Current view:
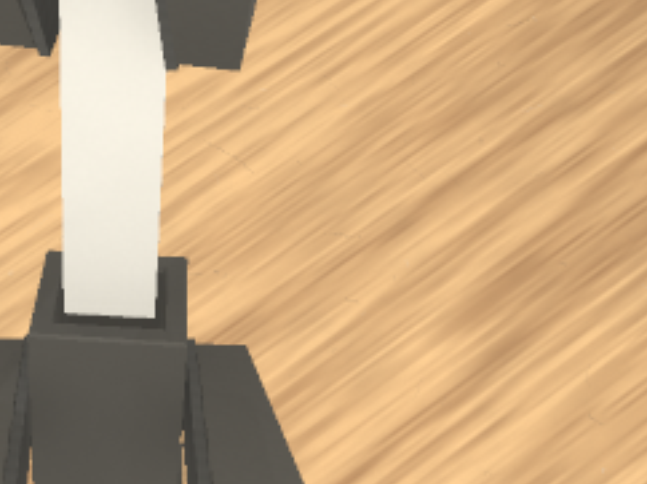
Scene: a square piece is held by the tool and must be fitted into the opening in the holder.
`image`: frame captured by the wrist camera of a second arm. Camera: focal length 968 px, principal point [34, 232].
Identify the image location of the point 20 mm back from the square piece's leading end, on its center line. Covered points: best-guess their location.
[114, 167]
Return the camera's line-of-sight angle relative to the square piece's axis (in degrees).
54.6
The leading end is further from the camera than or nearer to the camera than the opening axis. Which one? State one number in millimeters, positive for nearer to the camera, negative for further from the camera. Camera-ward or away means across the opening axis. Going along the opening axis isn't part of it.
0.0
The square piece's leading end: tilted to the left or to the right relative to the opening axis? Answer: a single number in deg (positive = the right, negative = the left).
0.1
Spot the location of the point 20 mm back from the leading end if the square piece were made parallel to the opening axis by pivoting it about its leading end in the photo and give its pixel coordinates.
[114, 167]
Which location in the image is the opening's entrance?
[112, 293]
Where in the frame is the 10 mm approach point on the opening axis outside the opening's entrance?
[113, 233]
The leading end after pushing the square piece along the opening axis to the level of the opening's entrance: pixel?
[112, 293]
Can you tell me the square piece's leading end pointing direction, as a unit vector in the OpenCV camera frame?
[0.03, 0.85, 0.53]
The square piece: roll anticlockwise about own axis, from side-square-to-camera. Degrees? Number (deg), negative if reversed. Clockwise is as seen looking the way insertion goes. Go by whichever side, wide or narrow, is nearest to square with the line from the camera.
-3.3
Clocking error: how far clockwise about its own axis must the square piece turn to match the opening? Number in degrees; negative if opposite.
0.0
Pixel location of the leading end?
[112, 292]
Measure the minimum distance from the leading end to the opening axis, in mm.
0.0
